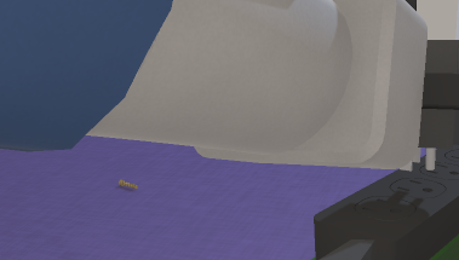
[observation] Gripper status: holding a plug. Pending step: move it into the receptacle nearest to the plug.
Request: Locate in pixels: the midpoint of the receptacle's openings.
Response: (417, 187)
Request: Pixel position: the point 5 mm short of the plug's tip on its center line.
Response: (419, 158)
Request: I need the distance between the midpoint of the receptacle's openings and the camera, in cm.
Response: 29.1 cm
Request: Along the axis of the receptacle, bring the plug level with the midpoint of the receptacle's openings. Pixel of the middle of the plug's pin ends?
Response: (418, 188)
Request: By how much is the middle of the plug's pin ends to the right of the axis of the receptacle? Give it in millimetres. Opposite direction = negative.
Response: +0.2
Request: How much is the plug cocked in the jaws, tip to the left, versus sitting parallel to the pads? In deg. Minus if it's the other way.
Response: +5.3
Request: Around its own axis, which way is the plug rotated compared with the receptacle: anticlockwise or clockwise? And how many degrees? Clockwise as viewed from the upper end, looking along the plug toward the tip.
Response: anticlockwise, 10.2°
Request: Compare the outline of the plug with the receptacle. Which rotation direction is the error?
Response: Counterclockwise
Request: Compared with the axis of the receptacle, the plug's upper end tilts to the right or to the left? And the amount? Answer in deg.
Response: left, 1.3°
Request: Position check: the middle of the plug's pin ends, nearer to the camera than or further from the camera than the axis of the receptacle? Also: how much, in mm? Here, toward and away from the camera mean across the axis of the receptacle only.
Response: nearer, 1.0 mm
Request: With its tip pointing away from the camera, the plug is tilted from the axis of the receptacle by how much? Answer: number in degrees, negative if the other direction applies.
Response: +2.4
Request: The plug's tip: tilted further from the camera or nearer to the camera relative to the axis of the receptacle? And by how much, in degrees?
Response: further, 2.4°
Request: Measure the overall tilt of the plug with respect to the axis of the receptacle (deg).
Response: 2.8°
